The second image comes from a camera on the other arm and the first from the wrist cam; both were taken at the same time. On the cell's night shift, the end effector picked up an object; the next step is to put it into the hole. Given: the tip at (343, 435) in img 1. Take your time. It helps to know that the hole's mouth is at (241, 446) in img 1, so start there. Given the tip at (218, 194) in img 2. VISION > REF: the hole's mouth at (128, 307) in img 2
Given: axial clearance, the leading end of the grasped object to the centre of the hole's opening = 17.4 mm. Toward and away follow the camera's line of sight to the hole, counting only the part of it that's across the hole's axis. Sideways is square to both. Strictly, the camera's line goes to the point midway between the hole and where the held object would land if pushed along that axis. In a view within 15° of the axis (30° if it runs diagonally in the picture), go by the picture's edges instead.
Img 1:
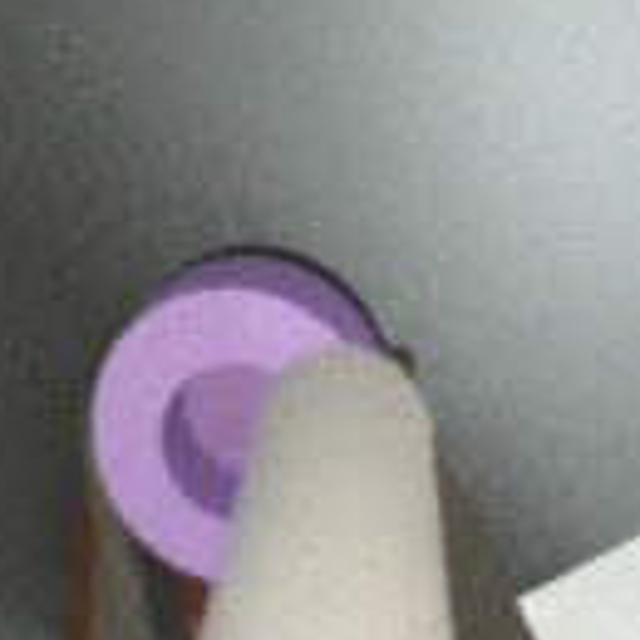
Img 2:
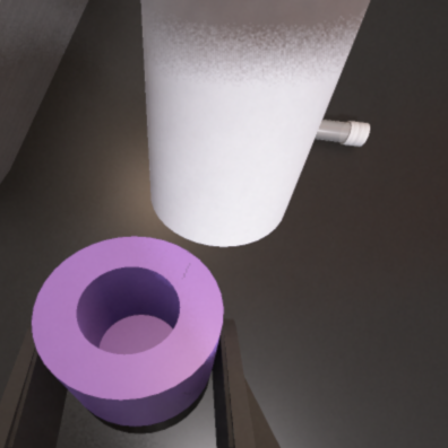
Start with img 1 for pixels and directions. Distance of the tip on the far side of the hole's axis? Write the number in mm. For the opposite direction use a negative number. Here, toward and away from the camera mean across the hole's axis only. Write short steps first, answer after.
Img 1: tip at (343, 435), hole at (241, 446)
Img 2: tip at (218, 194), hole at (128, 307)
Let g be the gap along the axis, d the offset away from img 1's camera, and s the offset to the right in img 1
s ≈ 8.8 mm
In img 1 it looks -4.7 mm out along the axis: 0.31 g + 0.95 d - 0.09 s = -4.7
In img 2 it looks 10.1 mm out along the axis: 0.55 g - 0.59 d - 0.6 s = 10.1
Solving: g = 17.4 mm, d = -9.8 mm
=> -9.8

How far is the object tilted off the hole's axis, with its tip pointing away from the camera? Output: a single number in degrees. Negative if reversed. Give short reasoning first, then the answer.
If it were straight, the object would be seen about 16° from end-on
It's seen about 16° from end-on
Its rear end leans 16 - 16 = 0°
=> 0

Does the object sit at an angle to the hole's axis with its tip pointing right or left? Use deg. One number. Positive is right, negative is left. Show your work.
Tip at (343, 435)
30 mm back along its center line: (335, 553)
If it were straight, that would be at (320, 554)
The difference has a component of 13.8 px right
At about 14.09 px/mm, that's 13.8 / 14.09 = 1.0 mm
Its rear end leans asin(1.0 / 30) = 2° that way, so its tip points left
=> -2

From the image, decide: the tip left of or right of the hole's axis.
right
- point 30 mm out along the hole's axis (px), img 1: (200, 550)
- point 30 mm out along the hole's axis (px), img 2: (72, 93)
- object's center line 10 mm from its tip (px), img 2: (234, 99)
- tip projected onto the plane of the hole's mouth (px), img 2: (207, 285)
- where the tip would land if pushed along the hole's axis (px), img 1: (353, 385)
